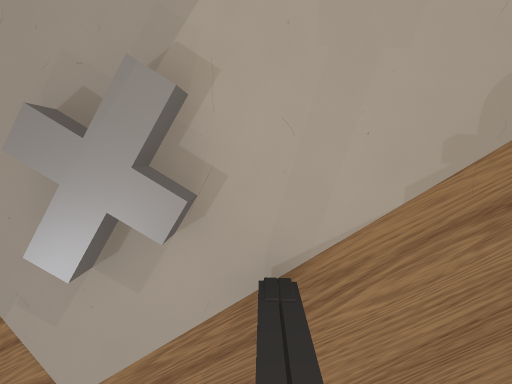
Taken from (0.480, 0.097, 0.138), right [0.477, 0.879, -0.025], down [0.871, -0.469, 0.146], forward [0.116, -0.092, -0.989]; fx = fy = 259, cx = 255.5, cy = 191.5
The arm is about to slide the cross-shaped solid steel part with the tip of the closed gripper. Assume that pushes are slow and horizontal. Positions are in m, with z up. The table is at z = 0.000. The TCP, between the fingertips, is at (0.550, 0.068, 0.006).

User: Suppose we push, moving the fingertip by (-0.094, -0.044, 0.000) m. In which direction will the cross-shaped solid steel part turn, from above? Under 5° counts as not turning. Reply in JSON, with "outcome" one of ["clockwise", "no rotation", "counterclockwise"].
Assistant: {"outcome": "no rotation"}
